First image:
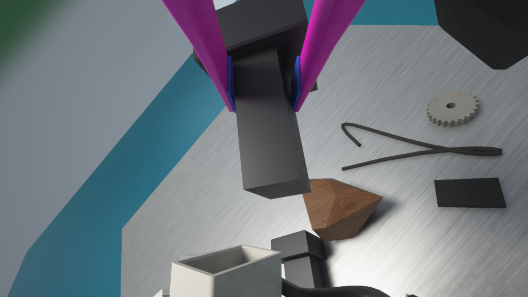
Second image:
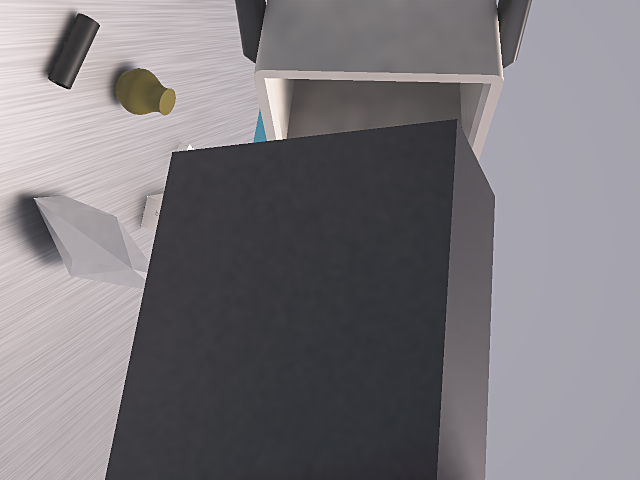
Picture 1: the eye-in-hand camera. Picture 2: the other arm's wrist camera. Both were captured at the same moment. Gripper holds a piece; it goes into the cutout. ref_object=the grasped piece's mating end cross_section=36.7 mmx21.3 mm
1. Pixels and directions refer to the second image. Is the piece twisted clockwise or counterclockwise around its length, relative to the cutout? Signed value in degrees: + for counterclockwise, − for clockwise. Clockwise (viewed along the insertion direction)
+22
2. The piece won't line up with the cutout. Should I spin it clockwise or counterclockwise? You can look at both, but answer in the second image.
Spin it 22° clockwise.
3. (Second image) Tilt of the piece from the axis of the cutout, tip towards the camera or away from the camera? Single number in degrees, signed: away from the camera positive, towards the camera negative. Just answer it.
-12
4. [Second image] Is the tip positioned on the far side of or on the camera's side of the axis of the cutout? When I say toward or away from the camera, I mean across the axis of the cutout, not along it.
Camera's side
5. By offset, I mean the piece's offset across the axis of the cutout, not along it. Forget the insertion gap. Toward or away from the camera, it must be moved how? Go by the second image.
Away from the camera
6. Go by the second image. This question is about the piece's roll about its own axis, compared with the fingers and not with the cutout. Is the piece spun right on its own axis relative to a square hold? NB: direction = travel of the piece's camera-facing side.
Yes
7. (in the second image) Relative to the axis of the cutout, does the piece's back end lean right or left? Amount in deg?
2° left
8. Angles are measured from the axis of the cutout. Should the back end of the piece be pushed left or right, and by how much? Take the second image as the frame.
Right, 2°
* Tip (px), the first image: (282, 191)
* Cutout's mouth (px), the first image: (230, 256)
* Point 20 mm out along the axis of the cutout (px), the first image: (232, 211)
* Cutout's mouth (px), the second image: (374, 125)
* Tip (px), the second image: (335, 174)
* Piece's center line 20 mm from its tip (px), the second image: (317, 327)
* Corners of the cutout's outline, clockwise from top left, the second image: (270, 82), (484, 87), (463, 162), (284, 156)
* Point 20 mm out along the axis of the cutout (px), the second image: (369, 214)
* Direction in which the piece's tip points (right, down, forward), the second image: [0.12, -0.95, 0.28]
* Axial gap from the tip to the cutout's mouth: 29.2 mm
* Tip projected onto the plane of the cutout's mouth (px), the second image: (348, 16)
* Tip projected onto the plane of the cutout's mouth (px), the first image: (283, 265)
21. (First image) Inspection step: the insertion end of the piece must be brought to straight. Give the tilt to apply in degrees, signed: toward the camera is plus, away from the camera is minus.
-10°
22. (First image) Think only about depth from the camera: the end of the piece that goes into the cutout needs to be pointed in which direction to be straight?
Away from the camera
